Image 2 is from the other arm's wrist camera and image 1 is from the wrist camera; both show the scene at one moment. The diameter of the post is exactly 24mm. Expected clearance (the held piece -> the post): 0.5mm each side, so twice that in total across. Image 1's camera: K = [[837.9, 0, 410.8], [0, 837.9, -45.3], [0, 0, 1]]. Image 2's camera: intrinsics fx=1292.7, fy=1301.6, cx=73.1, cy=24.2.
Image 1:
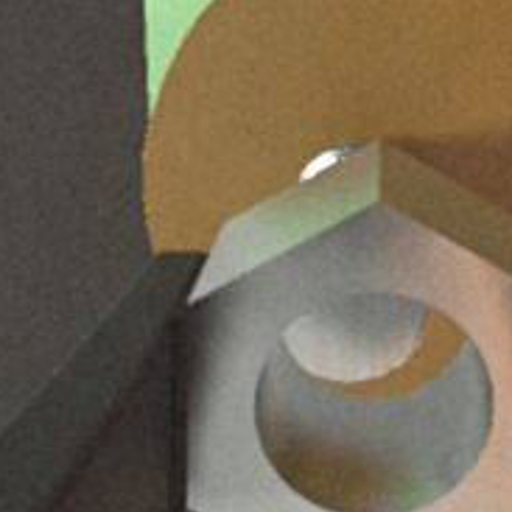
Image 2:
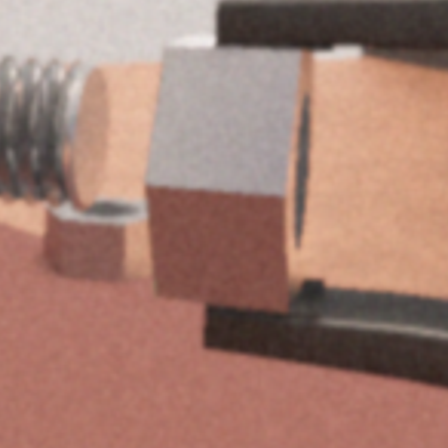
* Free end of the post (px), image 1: (348, 309)
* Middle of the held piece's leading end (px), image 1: (376, 306)
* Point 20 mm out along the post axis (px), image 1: (341, 395)
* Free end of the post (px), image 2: (92, 136)
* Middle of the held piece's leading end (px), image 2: (173, 160)
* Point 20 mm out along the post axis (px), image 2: (219, 145)
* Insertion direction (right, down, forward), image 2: [-0.96, -0.05, 0.27]
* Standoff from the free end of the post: 12 mm
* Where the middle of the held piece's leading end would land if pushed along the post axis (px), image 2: (102, 155)
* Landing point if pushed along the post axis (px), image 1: (376, 264)
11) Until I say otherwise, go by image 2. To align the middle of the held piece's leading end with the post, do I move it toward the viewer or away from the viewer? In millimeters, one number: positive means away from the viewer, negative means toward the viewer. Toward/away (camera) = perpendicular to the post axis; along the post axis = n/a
-7
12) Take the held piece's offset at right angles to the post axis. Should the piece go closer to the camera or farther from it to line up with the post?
Closer
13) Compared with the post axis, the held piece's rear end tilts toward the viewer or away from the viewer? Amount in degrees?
0 degrees
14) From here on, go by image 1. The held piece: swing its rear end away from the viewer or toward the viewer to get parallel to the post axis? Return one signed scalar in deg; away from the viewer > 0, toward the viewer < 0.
0
